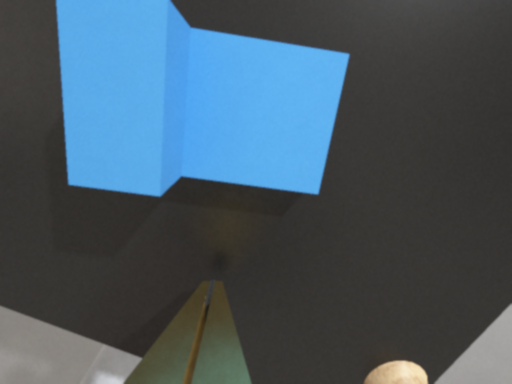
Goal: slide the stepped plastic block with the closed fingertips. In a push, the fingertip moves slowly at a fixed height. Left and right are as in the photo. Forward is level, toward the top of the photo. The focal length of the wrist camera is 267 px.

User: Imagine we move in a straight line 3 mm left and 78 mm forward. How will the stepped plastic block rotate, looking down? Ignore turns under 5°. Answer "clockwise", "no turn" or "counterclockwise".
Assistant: no turn

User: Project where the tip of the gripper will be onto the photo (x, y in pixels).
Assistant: (199, 144)

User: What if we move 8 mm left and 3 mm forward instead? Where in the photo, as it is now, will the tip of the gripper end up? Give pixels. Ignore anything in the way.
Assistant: (197, 287)
